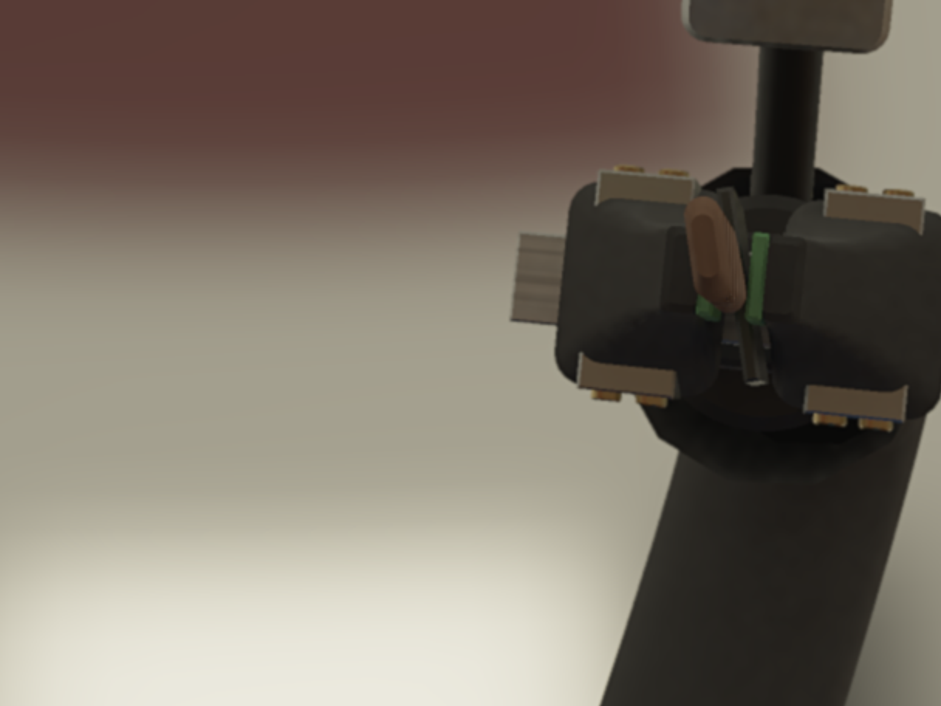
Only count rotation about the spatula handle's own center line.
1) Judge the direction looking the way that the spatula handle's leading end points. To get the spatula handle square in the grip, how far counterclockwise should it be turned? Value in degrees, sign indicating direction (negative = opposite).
14
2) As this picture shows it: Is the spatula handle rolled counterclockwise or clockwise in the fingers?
counterclockwise
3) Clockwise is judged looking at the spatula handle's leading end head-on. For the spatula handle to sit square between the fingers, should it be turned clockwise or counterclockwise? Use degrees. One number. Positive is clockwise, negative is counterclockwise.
14
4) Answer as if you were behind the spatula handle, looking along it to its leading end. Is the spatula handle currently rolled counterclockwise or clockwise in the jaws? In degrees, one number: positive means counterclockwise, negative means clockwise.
-14
